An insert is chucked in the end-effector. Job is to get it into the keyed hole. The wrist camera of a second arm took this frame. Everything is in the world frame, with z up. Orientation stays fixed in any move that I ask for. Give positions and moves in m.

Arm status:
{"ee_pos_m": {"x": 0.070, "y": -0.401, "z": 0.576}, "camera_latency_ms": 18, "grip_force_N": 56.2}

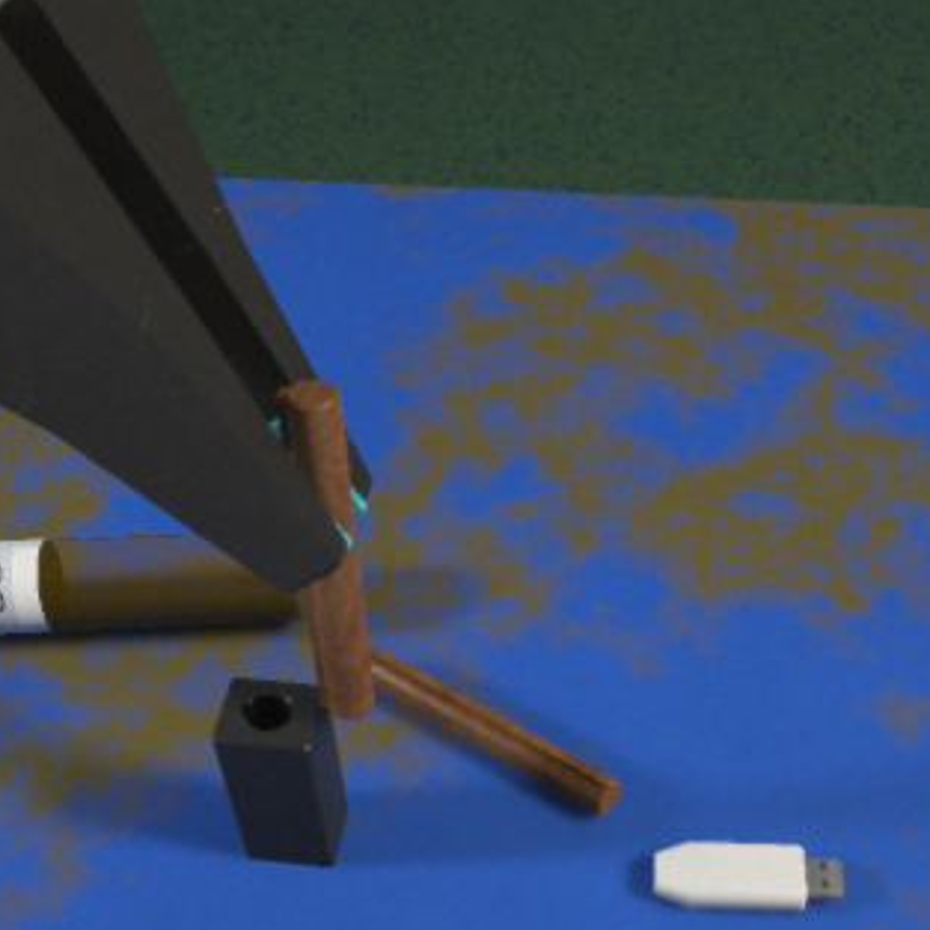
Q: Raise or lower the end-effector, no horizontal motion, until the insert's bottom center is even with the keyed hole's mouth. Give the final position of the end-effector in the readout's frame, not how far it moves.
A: {"x": 0.070, "y": -0.401, "z": 0.574}
